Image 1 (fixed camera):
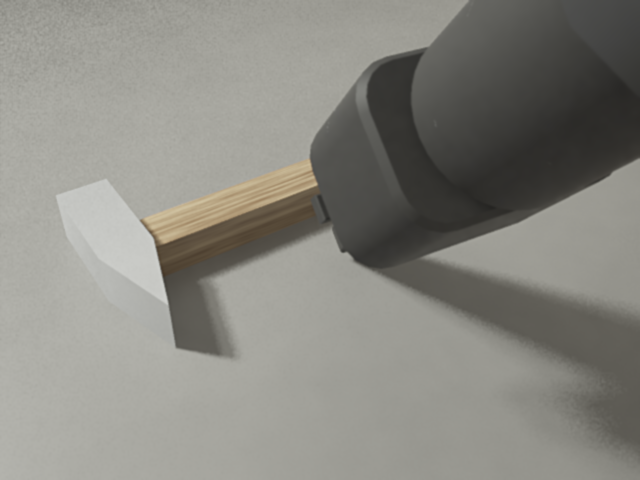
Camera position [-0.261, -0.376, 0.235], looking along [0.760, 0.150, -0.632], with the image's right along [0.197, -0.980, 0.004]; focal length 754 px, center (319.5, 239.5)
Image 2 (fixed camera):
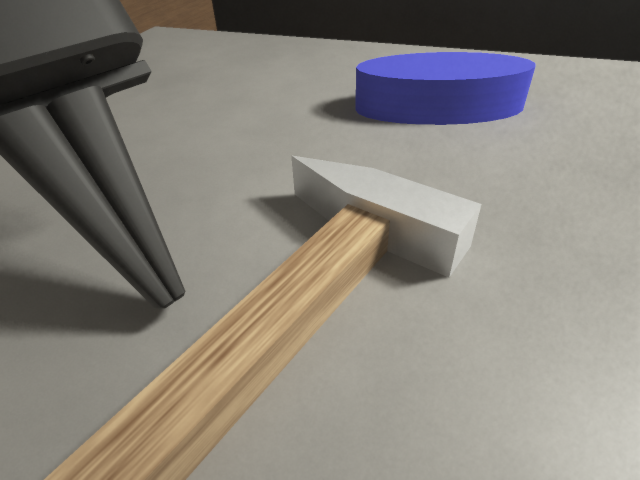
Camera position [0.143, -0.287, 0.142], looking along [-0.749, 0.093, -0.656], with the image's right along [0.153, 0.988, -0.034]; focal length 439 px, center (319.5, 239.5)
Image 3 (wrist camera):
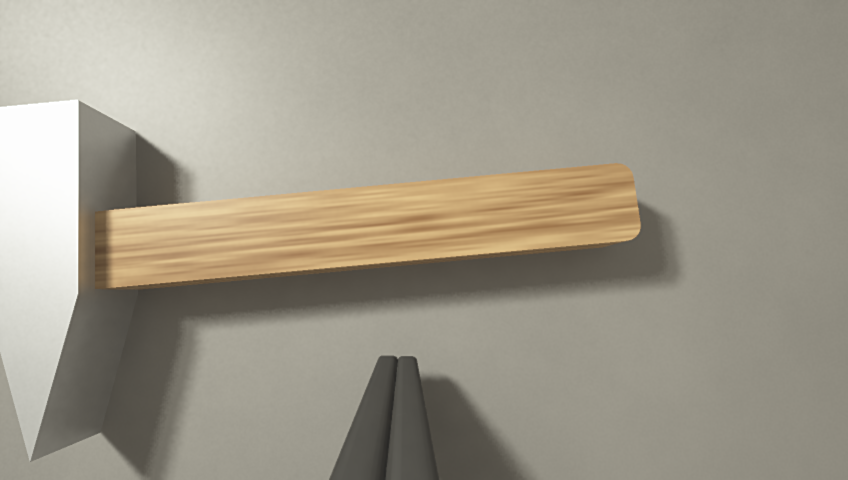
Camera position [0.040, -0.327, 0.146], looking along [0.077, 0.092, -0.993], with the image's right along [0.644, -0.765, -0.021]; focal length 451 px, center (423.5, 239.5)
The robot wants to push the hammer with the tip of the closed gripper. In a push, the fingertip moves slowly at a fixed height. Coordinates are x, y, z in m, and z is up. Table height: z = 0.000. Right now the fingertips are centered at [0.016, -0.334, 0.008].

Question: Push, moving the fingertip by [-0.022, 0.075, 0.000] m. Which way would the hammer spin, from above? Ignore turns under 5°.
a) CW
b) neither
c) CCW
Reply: c

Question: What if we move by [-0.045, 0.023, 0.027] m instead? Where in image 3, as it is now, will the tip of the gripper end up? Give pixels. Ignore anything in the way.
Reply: [194, 471]

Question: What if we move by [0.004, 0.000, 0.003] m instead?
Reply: [406, 358]
